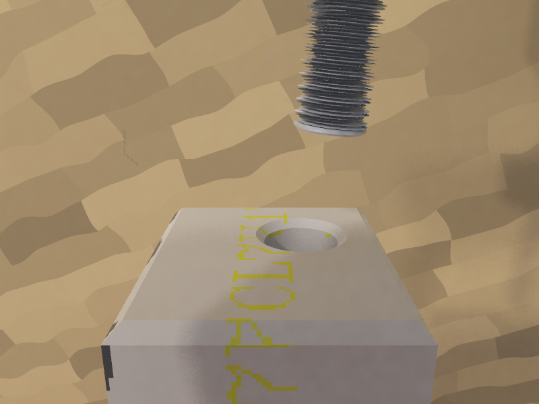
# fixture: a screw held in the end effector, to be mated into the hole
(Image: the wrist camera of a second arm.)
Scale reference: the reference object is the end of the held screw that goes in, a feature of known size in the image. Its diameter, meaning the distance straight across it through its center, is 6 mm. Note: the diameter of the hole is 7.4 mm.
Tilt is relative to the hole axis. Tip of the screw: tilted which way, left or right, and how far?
5.4° to the left
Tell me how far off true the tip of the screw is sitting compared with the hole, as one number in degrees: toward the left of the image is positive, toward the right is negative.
5.4°
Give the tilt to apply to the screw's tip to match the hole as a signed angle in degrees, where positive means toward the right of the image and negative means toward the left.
+5.4°
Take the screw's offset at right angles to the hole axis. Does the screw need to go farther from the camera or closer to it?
Farther from the camera, by 6.0 mm.
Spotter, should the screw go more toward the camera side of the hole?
No
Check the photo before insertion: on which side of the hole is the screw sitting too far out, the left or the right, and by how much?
The right, 2.2 mm
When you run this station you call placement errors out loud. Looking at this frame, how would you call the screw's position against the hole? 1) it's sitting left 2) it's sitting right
2
